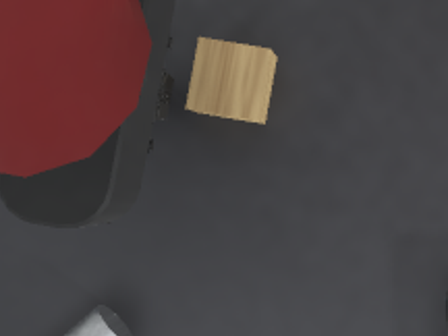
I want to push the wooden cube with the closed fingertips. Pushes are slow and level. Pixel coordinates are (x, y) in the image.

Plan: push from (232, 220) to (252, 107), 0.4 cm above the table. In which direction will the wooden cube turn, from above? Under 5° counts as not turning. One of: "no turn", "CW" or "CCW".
CCW
